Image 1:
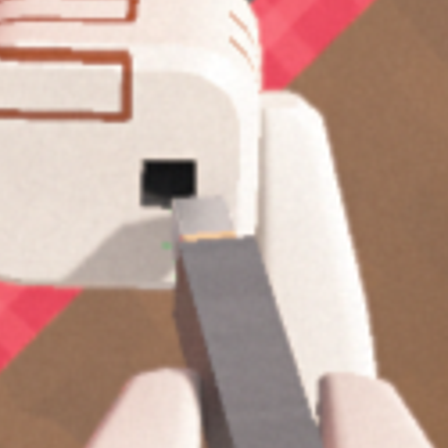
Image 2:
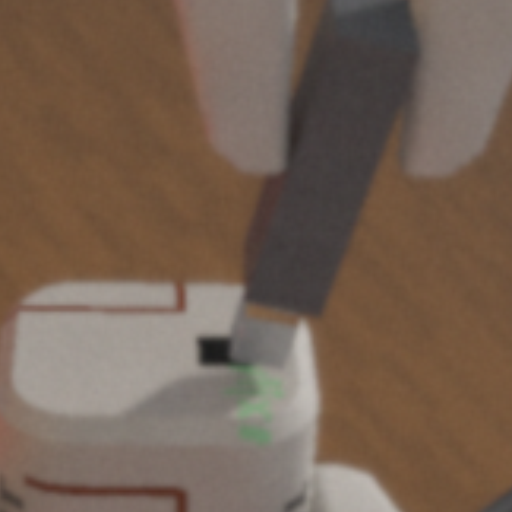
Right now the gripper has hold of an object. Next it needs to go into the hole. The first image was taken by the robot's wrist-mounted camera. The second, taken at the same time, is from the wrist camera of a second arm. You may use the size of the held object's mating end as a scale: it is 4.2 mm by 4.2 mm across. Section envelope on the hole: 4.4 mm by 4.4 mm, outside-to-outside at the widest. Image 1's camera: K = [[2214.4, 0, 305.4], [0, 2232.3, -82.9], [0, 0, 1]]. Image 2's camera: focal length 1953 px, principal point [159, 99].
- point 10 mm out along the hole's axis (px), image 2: [230, 238]
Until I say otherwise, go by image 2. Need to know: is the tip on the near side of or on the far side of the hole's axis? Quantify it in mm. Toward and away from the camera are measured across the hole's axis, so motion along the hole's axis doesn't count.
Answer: near side, 2 mm
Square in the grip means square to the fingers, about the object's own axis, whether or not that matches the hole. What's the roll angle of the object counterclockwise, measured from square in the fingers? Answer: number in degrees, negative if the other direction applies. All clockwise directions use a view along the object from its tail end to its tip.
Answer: -3
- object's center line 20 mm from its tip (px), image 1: [248, 394]
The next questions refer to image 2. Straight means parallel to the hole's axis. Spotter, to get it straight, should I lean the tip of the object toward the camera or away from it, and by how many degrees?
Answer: Toward the camera, 8°
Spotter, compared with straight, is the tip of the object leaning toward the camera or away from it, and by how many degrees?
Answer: Away from the camera, 8°
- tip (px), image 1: [196, 217]
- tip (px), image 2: [256, 347]
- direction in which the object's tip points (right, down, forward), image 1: [-0.22, -0.51, 0.83]
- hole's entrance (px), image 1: [168, 183]
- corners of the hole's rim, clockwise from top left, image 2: [196, 335], [252, 336], [255, 367], [197, 366]
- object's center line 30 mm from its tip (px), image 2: [372, 24]
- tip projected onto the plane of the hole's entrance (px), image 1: [197, 207]
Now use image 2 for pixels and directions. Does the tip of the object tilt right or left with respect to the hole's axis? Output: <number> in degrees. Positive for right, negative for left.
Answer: -13
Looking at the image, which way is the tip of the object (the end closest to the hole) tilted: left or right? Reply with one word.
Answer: left
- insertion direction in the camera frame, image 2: [-0.03, 0.90, 0.44]
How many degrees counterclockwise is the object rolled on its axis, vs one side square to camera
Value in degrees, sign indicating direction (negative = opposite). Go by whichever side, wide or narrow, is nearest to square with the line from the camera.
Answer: 13
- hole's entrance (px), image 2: [225, 351]
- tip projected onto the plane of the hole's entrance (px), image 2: [255, 366]
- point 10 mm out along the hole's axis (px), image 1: [164, 249]
